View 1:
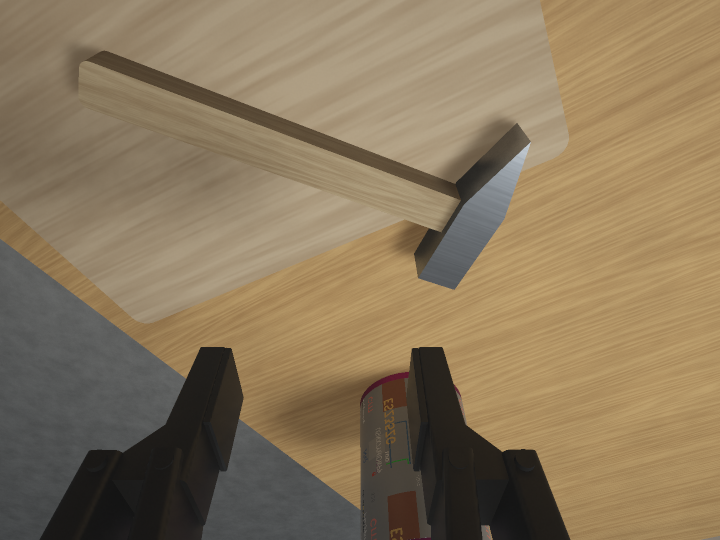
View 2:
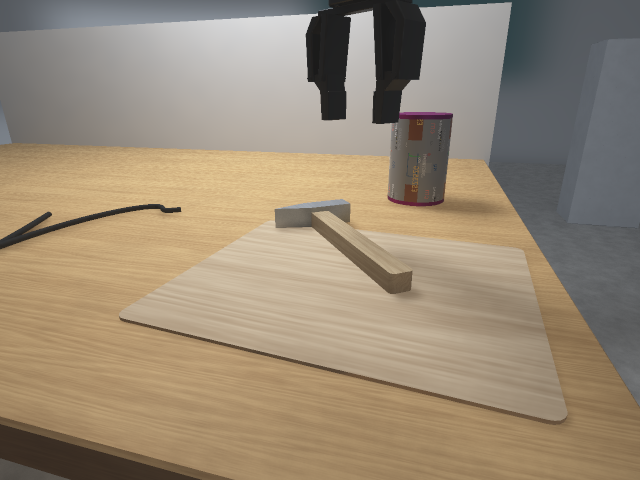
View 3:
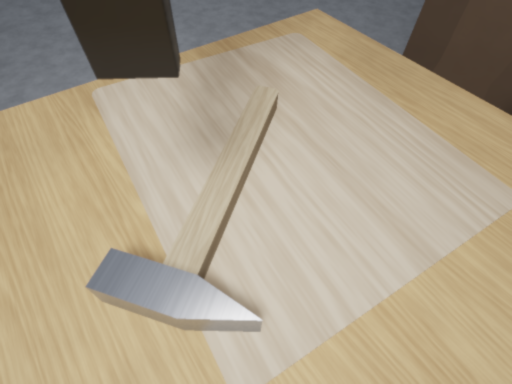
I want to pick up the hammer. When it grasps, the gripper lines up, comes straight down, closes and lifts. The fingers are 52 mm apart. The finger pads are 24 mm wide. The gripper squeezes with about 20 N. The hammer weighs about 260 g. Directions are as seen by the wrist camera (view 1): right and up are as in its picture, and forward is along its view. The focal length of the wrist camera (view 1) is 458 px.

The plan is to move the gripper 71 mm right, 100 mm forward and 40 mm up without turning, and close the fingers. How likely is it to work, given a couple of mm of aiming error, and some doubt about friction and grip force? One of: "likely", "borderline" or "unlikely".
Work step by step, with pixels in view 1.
Open fingertips: (424, 253) and (523, 253)
Their height above the table: 9 mm
Way in: a finger hits the hammer at (423, 268).
Answer: unlikely
